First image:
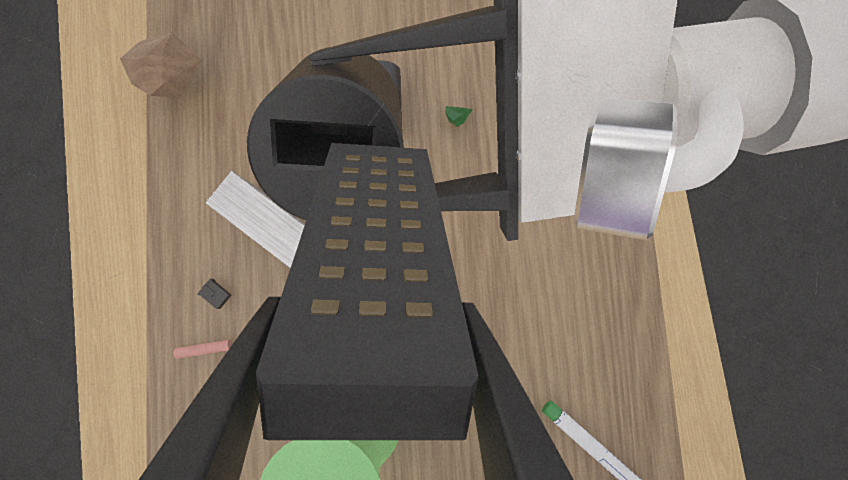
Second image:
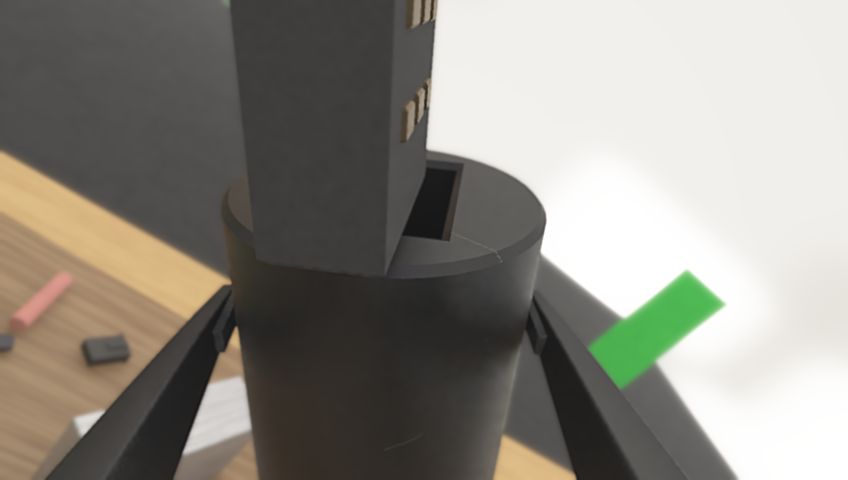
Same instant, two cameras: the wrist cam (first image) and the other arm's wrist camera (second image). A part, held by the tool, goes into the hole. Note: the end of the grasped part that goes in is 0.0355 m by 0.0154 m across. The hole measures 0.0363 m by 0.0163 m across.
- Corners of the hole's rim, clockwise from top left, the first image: (273, 122), (372, 129), (371, 170), (276, 164)
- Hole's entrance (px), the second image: (408, 189)
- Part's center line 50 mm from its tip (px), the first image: (376, 224)
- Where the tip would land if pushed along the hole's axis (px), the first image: (379, 161)
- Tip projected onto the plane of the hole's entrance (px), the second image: (358, 234)
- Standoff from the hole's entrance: 3 mm
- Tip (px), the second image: (358, 215)
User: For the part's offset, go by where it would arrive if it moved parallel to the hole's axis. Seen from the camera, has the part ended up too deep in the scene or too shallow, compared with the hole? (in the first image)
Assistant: Too deep
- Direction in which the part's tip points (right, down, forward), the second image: [-0.07, 0.89, 0.46]
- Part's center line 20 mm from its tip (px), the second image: (359, 76)
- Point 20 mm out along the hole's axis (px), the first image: (317, 165)
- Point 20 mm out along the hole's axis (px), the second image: (415, 80)
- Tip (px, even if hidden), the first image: (378, 164)
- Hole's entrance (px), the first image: (324, 147)
